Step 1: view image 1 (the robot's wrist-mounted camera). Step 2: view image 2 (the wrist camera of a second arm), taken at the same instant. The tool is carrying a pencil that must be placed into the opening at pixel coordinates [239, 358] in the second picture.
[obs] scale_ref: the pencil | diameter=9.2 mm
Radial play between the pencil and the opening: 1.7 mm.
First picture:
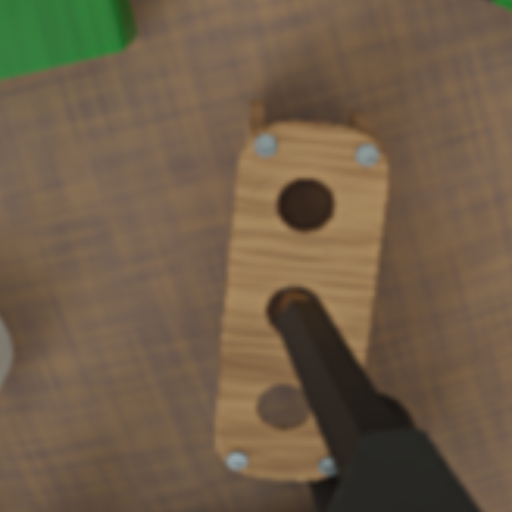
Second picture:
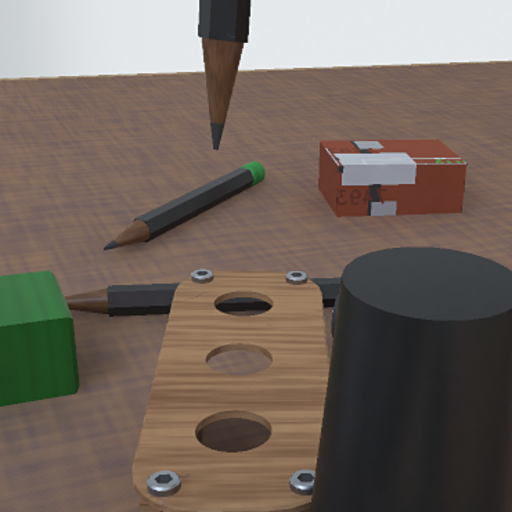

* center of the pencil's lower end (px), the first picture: x=287, y=289
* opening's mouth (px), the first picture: x=294, y=311
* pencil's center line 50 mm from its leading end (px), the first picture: x=341, y=396
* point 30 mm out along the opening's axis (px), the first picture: x=302, y=375
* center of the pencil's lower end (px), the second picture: x=215, y=149
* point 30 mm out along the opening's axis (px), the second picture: x=238, y=208
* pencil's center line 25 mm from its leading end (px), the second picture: x=224, y=11
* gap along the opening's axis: 34.9 mm
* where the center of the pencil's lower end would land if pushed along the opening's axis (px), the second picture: x=219, y=313
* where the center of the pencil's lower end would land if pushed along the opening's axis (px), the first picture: x=280, y=226

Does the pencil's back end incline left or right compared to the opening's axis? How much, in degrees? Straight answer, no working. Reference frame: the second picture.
right, 5°

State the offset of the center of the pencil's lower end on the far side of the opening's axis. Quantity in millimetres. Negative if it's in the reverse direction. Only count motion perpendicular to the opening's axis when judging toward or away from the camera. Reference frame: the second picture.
19.9

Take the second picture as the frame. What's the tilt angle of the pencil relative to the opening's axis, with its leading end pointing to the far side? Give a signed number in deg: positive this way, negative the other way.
-7

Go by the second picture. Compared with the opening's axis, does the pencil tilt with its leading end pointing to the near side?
yes

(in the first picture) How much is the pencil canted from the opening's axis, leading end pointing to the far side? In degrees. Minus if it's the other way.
6

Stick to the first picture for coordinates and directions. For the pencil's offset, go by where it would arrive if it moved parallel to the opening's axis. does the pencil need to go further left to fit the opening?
no
